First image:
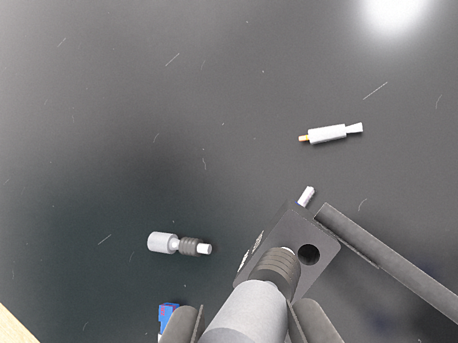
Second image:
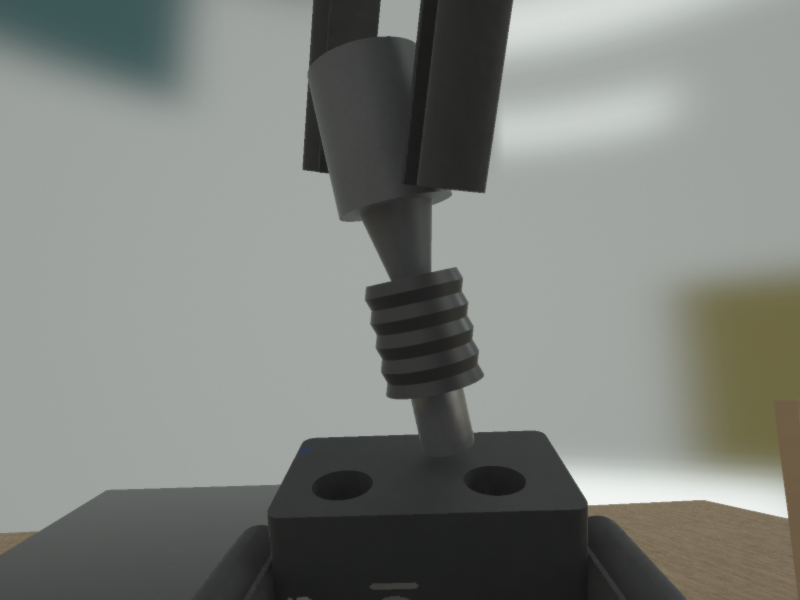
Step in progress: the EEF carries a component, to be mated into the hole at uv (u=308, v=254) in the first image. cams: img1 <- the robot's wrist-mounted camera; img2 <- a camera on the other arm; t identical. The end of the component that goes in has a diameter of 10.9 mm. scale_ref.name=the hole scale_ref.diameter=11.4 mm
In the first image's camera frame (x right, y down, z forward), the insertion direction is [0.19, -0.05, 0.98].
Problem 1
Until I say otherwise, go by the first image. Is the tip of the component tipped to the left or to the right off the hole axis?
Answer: right

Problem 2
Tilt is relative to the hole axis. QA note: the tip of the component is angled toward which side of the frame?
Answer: Right

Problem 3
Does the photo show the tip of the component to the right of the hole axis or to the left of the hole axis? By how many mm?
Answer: 12.1 mm left

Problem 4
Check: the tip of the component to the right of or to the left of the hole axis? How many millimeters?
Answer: 12.1 mm left

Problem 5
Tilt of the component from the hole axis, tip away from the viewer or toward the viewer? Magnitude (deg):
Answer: 4 deg toward
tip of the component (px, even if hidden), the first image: (285, 256)
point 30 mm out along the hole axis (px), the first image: (313, 277)
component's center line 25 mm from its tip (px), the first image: (274, 279)
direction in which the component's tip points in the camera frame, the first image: [0.37, -0.13, 0.92]
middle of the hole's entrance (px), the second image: (494, 479)
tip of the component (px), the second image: (448, 446)
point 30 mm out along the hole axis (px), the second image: (490, 320)
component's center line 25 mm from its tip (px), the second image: (422, 326)
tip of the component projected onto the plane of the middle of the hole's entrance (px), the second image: (449, 458)
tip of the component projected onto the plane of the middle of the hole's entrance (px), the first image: (285, 255)

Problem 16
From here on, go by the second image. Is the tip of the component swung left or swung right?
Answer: It's swung right.
